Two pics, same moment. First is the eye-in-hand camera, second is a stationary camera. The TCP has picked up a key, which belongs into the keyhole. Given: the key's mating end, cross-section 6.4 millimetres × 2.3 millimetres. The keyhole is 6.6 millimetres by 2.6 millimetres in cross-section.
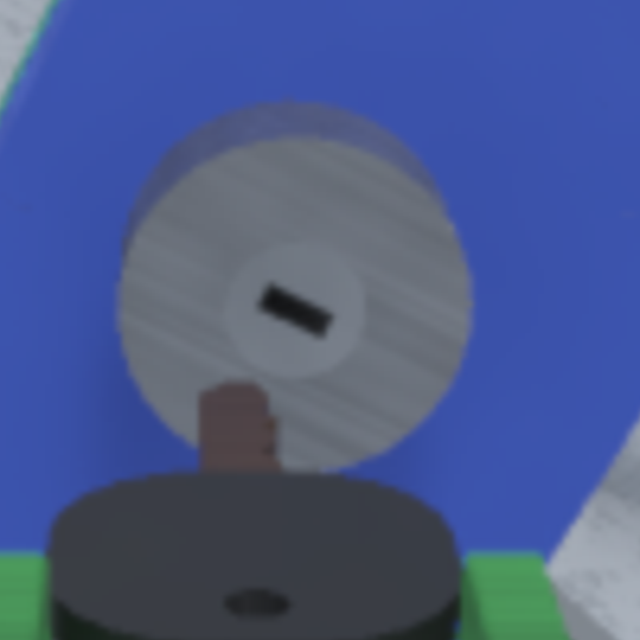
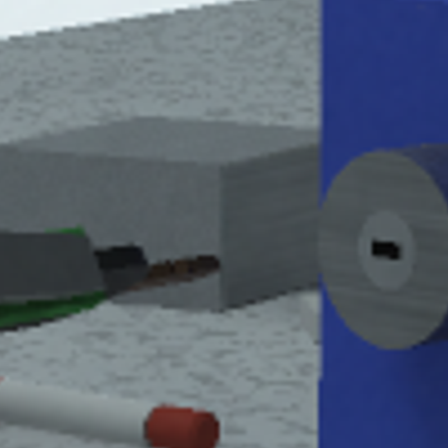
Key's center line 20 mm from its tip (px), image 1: (248,500)

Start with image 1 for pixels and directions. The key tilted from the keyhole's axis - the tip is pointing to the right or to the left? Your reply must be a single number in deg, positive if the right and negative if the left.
0

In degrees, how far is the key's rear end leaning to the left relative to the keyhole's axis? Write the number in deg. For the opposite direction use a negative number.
0
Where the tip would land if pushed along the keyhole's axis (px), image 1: (233,271)

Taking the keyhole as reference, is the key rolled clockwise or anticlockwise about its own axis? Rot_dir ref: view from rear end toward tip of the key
Anticlockwise
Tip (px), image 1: (241,394)
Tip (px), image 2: (215,264)
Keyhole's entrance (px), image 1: (295,311)
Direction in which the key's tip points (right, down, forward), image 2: [0.61, -0.02, 0.79]

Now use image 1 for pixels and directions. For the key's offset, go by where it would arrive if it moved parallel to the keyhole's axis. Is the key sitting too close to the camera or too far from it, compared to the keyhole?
Too close

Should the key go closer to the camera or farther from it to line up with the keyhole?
Farther
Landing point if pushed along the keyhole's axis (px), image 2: (357,241)
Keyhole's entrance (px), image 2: (387,250)
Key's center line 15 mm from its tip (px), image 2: (140,276)
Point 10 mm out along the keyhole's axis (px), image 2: (340,257)
